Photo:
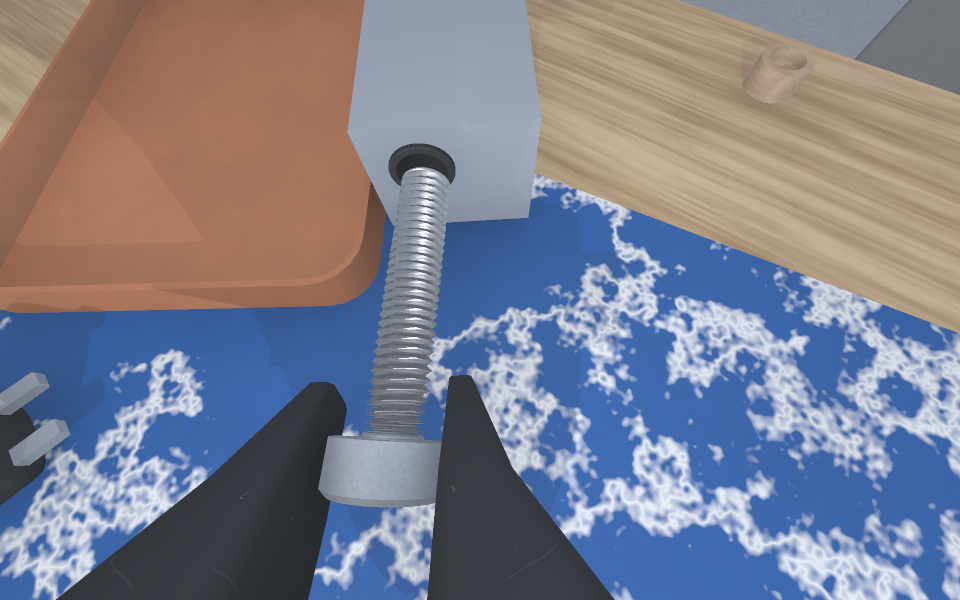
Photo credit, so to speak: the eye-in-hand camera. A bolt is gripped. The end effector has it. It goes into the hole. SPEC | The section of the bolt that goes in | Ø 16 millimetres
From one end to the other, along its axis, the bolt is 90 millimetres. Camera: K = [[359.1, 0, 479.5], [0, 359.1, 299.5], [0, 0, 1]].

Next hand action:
Tilt the bolt's rear end 5.0° right and 2.4° closer to the camera, pivoting on its tip. Shift the bolt 1 mm left. Then slide it straight in.
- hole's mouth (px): (422, 173)
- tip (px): (426, 182)
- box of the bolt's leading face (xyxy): [403, 167, 448, 196]
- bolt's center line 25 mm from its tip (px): (417, 251)
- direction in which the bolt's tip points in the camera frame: [0.06, -0.94, 0.34]
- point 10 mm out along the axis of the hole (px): (421, 198)
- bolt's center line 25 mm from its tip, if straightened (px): (424, 250)
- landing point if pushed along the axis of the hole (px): (426, 173)
